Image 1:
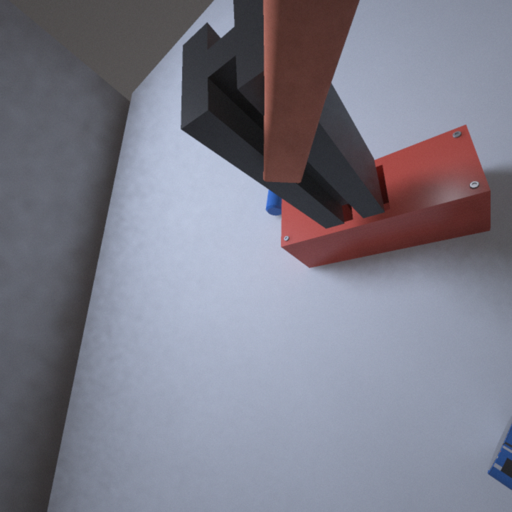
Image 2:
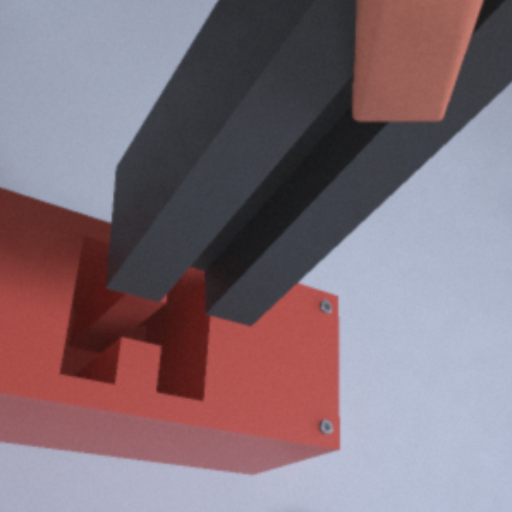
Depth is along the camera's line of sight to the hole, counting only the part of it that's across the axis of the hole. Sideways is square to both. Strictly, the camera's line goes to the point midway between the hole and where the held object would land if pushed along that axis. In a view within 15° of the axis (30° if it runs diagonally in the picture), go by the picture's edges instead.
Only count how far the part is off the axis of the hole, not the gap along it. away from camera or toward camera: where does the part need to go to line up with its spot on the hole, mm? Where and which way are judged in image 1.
away from camera, 11 mm
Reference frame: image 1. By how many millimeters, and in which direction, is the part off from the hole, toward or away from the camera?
11 mm toward the camera
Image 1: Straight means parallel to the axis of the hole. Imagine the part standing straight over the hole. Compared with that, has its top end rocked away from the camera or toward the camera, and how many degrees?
Toward the camera, 10 degrees.
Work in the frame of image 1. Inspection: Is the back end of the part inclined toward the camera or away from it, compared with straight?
The back end is inclined 10° toward the camera.
